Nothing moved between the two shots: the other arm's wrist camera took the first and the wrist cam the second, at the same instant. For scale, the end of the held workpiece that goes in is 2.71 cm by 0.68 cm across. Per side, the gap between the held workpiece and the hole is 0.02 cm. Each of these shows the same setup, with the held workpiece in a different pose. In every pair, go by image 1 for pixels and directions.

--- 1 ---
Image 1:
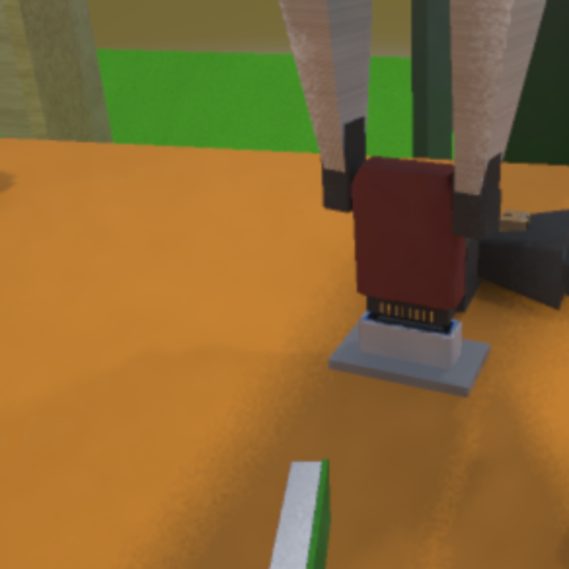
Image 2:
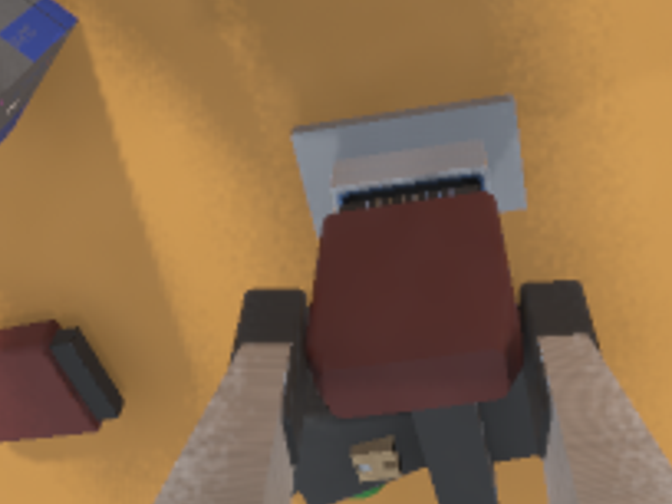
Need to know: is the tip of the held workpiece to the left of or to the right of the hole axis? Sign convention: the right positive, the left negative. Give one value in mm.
+0.2

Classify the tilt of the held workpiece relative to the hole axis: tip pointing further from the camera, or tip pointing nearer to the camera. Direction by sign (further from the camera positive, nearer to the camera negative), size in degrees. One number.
0

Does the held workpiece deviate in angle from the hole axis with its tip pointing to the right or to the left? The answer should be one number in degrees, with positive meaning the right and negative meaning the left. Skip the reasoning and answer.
0

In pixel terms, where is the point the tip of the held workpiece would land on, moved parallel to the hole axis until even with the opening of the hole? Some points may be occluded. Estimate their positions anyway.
(410, 320)

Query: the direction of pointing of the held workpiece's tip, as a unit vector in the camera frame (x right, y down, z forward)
[0.02, 0.89, 0.45]

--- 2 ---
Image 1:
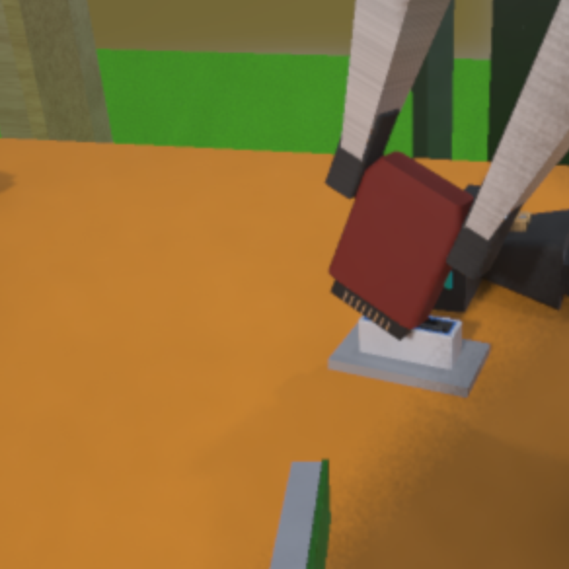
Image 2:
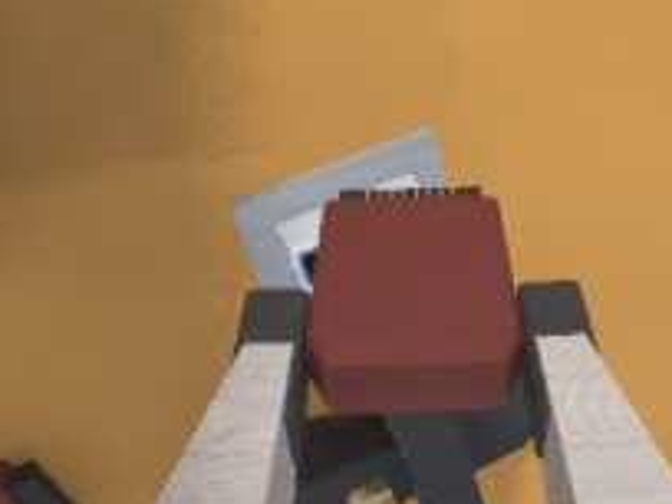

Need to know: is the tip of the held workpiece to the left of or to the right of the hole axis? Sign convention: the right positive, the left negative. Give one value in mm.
-12.3

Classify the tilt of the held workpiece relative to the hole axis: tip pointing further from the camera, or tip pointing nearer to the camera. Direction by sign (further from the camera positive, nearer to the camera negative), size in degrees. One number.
+7

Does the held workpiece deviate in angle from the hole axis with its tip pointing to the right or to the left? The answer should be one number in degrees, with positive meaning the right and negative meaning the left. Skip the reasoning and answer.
-21

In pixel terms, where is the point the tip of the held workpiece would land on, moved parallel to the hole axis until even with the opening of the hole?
(370, 331)

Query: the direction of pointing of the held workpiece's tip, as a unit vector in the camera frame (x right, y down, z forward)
[-0.34, 0.79, 0.51]

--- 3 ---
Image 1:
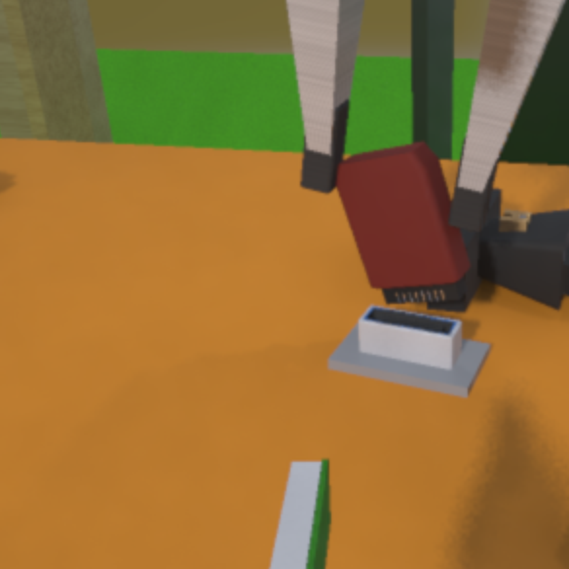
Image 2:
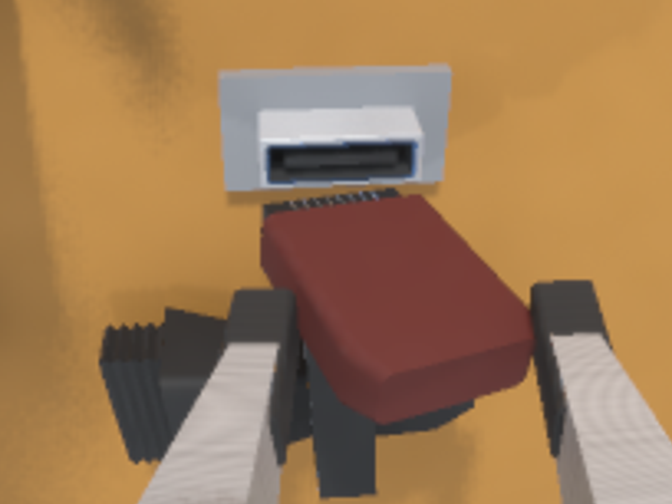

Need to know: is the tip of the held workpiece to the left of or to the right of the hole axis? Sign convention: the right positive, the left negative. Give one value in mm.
+5.3

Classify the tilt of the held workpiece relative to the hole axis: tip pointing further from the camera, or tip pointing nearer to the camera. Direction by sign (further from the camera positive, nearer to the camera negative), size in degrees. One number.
-6

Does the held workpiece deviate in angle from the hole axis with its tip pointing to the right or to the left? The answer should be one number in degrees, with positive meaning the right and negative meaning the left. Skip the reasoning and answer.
+16

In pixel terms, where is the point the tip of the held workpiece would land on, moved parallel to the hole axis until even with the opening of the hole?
(426, 310)

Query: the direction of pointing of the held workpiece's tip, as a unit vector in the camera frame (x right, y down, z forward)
[0.29, 0.90, 0.34]

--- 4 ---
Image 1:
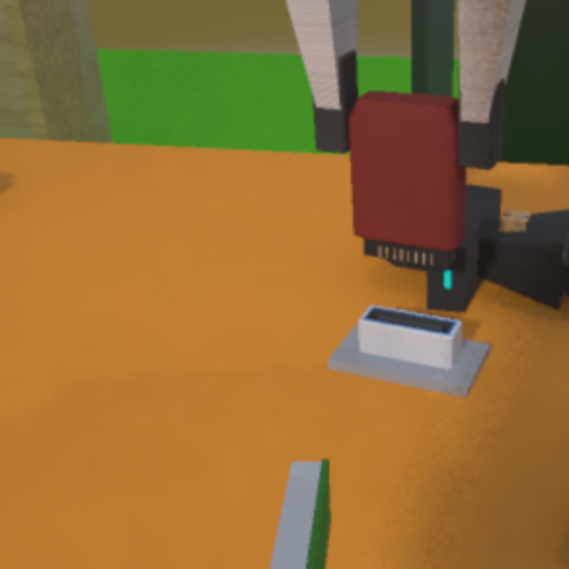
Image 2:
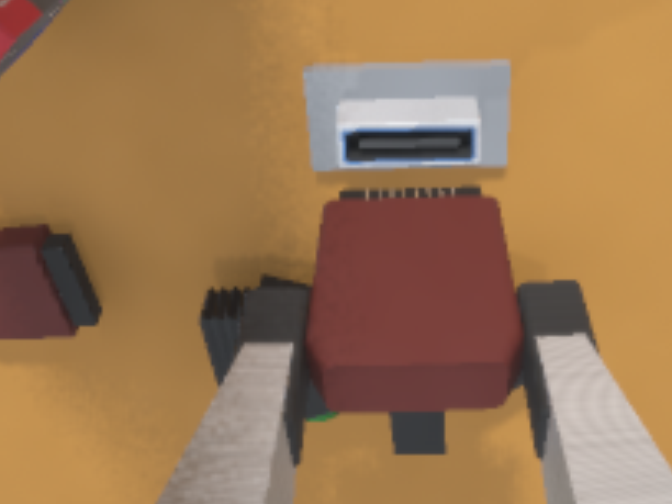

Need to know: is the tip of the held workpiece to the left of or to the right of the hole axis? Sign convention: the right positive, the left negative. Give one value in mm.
0.0

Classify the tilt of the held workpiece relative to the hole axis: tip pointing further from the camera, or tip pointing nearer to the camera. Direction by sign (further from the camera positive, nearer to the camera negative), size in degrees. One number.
0

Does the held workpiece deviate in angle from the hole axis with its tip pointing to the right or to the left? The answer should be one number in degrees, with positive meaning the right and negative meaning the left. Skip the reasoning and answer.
0

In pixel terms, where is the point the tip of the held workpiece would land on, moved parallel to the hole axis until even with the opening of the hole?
(409, 320)

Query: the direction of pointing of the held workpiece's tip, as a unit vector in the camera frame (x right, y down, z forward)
[0.02, 0.89, 0.45]

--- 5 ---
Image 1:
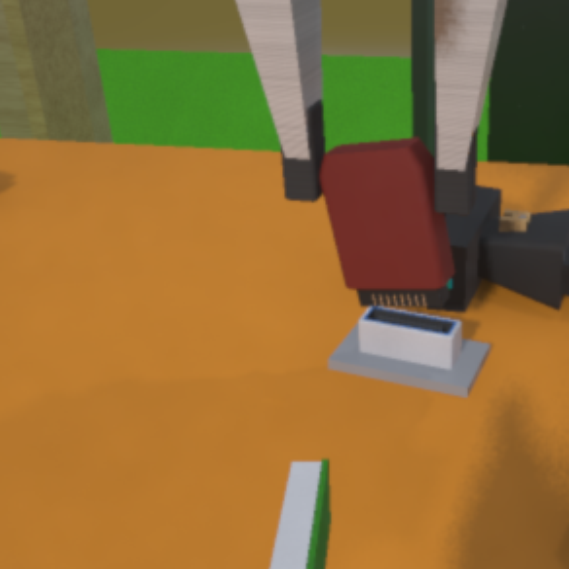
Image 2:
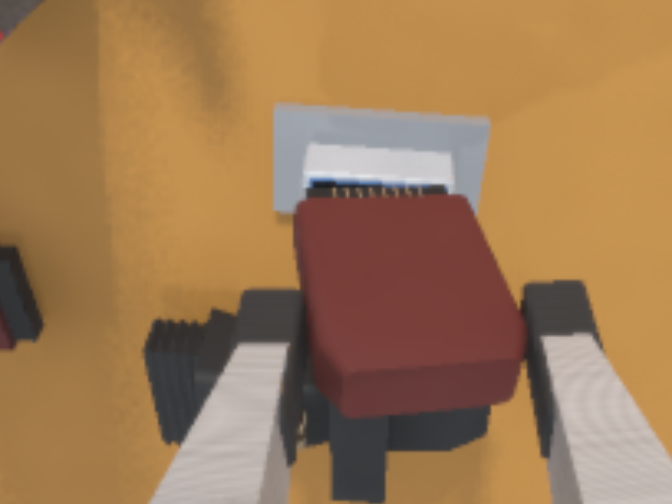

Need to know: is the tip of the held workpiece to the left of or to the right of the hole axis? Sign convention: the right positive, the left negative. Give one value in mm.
-1.6

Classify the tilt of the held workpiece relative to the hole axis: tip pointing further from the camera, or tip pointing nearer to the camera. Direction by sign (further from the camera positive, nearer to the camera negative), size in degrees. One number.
-4

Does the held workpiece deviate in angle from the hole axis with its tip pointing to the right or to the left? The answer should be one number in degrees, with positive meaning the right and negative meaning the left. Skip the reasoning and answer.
+10

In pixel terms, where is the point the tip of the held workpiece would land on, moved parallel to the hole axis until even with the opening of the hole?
(404, 331)

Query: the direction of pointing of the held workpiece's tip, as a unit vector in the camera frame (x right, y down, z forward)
[0.19, 0.91, 0.37]
